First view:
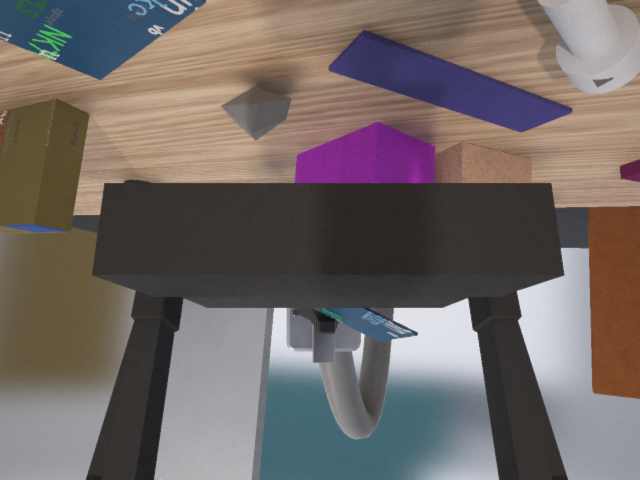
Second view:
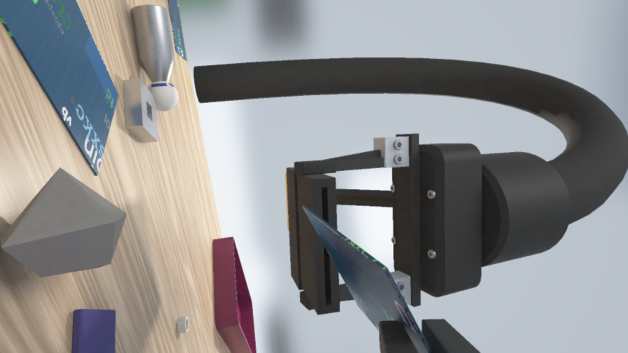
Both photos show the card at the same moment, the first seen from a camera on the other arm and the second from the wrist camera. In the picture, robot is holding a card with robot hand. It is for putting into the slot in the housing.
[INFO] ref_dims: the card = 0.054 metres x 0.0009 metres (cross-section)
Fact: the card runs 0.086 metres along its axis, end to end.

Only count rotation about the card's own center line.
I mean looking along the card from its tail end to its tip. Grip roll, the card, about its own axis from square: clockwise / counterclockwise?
Counterclockwise
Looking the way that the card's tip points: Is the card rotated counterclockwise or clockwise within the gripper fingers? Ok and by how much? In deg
27° counterclockwise
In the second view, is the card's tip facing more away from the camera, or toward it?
Away
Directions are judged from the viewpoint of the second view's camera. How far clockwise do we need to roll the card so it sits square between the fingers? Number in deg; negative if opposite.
27
